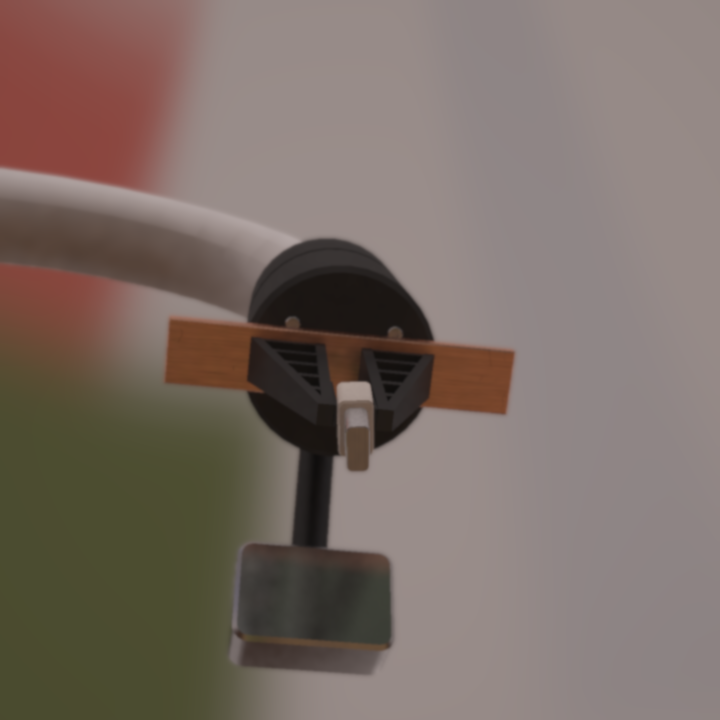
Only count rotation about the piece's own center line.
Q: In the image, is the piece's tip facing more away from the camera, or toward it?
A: Toward
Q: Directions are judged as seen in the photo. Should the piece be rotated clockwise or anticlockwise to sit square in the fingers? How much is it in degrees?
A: Clockwise, 7°
